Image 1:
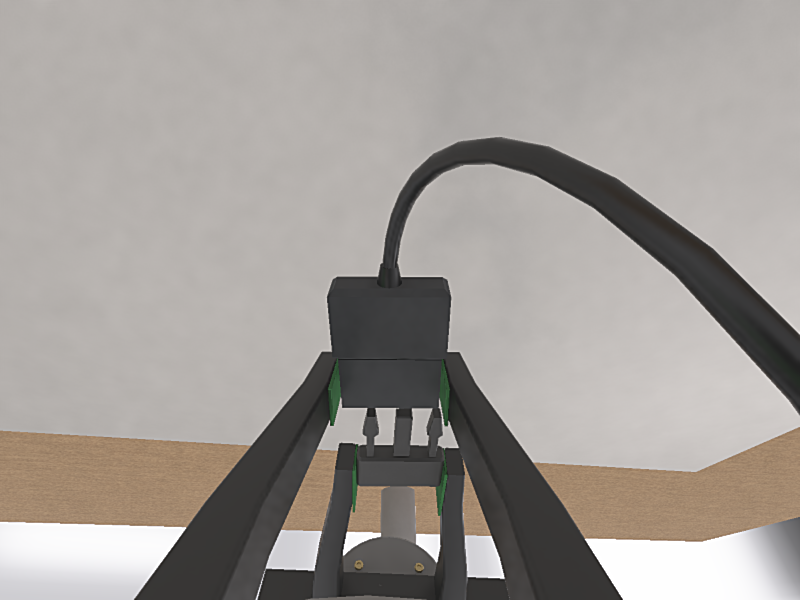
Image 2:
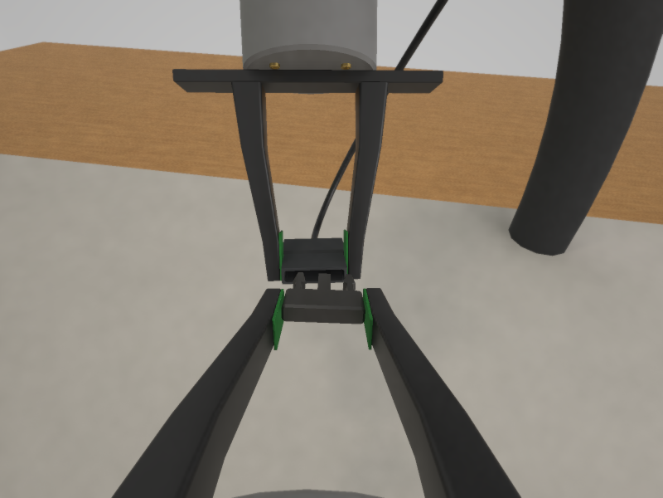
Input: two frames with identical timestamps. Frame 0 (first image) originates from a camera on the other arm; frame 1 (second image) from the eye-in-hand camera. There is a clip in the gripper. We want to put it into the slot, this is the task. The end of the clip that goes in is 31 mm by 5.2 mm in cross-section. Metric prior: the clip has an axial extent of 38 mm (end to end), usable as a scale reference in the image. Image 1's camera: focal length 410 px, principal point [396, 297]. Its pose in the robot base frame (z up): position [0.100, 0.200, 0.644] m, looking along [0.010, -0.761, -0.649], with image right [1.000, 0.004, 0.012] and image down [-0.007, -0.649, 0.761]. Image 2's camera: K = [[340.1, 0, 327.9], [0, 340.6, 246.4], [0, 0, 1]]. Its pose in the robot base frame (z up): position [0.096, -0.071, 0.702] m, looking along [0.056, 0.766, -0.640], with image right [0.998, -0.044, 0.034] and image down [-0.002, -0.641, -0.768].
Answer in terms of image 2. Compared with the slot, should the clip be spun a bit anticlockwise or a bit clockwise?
anticlockwise
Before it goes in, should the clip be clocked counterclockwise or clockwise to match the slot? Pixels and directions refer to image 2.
counterclockwise
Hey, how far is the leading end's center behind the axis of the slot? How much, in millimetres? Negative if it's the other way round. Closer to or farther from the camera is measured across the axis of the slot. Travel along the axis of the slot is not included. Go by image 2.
-0.8
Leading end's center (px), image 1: [404, 412]
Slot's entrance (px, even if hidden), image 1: [390, 400]
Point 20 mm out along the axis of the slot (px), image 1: [390, 438]
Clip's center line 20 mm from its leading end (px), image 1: [401, 449]
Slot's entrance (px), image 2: [314, 275]
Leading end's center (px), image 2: [324, 277]
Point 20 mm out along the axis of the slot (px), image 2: [315, 292]
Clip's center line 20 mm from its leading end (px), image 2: [323, 295]
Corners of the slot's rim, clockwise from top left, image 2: [283, 271], [344, 269], [344, 280], [284, 282]
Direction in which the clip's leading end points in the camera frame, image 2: [0.00, -0.32, 0.95]
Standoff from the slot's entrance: 5.2 mm
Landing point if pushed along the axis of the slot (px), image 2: [324, 273]
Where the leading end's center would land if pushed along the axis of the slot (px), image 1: [404, 402]
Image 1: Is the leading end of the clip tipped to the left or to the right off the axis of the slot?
Right
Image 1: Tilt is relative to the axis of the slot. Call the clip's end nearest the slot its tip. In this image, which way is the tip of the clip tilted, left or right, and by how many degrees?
Right, 3 degrees
